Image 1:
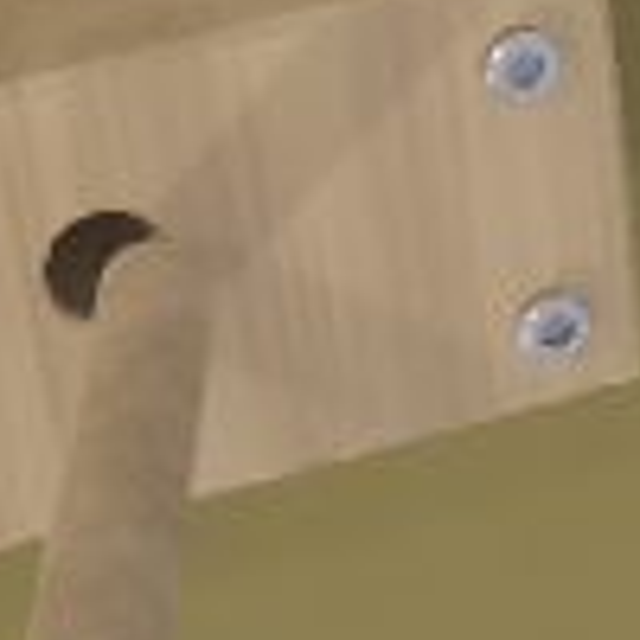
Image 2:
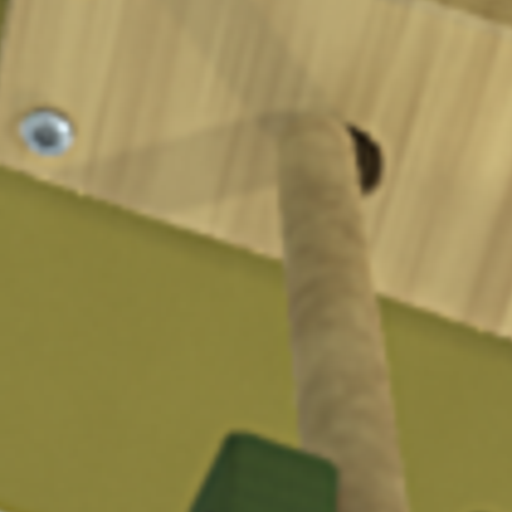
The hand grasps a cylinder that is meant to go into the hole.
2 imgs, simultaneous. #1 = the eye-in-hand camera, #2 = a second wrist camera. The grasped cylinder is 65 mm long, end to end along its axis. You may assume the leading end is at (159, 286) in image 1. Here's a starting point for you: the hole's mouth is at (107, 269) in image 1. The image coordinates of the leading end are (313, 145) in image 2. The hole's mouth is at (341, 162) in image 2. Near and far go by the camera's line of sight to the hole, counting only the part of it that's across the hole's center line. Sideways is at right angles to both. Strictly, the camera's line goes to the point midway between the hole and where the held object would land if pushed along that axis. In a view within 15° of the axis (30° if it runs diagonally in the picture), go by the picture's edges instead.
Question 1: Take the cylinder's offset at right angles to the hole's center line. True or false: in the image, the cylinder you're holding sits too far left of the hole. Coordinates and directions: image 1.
False
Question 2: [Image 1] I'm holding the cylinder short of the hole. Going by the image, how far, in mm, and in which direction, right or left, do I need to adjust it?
2.0 mm, left
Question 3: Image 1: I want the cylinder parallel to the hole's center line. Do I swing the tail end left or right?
Right
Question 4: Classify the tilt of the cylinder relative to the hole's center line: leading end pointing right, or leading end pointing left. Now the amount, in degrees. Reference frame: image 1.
17.8 degrees right
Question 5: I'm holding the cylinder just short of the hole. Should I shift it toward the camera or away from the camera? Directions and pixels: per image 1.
I should shift it toward the camera.
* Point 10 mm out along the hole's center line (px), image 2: (309, 235)
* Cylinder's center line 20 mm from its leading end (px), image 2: (333, 316)
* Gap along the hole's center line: 0.9 mm
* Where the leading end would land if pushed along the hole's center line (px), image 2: (316, 139)
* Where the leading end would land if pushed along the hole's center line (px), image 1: (156, 278)
